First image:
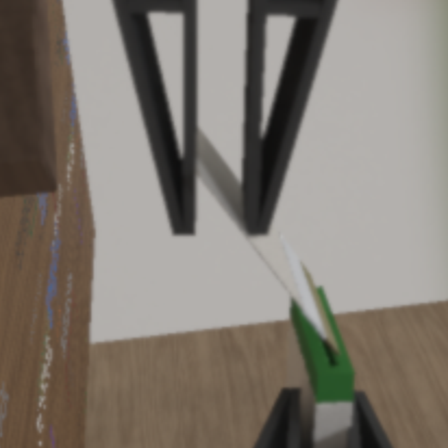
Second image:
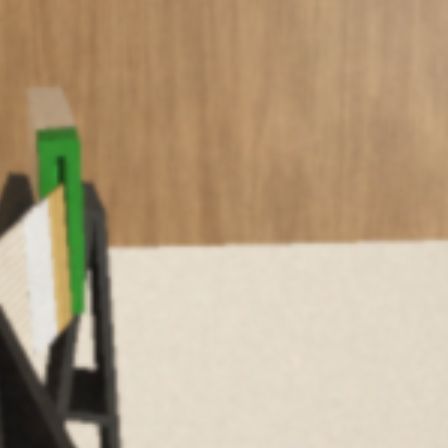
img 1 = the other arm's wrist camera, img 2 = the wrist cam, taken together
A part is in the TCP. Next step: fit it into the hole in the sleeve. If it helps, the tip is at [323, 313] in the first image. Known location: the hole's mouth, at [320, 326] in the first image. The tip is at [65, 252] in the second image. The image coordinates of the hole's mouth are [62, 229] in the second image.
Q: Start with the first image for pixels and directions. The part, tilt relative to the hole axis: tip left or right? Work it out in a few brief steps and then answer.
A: Tip at [323, 313]
30 mm back along its center line: [214, 170]
If it were straight, that would be at [335, 123]
The difference has a component of 115.9 px left
At about 7.46 px/mm, that's 115.9 / 7.46 = 15.5 mm
Its tail end leans asin(15.5 / 30) = 31° that way, so its tip points right
Answer: right

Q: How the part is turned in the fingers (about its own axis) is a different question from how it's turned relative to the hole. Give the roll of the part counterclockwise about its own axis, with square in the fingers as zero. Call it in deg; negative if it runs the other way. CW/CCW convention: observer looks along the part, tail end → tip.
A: 8

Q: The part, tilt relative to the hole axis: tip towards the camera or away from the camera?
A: away

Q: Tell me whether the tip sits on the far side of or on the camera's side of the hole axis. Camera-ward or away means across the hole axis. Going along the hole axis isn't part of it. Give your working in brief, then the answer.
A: The first image: tip at [323, 313], hole at [320, 326]
The second image: tip at [65, 252], hole at [62, 229]
Let g be the gap along the axis, d the offset away from the first image's camera, and s the offset to the right in the first image
s ≈ 0.3 mm
In the first image it looks 2.1 mm out along the axis: 0.85 g + 0.53 d = 2.1
In the second image it looks 3.0 mm out along the axis: 0.4 g - 0.84 d + 0.38 s = 3.0
Solving: g = 3.6 mm, d = -1.7 mm
Answer: camera's side
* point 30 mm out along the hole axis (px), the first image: [331, 142]
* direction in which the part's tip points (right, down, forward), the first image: [0.49, 0.70, 0.51]
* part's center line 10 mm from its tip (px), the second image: [27, 290]
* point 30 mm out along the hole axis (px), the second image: [91, 339]
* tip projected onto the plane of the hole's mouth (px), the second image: [63, 241]
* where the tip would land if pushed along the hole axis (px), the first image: [322, 333]
